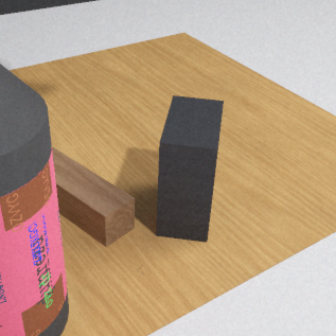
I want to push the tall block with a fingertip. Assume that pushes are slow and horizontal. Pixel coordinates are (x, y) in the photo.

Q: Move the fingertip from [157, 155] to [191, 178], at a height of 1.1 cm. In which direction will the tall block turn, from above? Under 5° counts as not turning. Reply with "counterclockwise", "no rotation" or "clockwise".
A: clockwise
